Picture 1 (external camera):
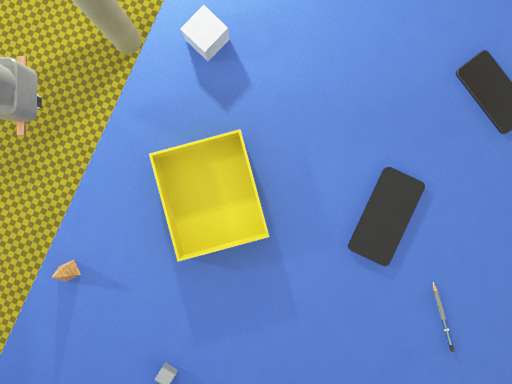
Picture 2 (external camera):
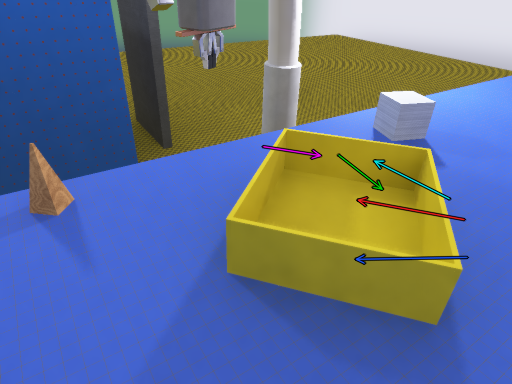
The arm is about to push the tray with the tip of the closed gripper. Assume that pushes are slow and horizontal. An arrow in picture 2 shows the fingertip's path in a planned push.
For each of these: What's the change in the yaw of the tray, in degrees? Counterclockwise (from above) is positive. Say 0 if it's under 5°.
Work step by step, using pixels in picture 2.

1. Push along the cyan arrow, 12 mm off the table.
Center of mass: [340, 210]
Path: [449, 198] to [374, 161]
Looking along the push, its line passes 120 mm right of the center of mass.
Pushing on the right turns it counterclockwise.
Answer: 24
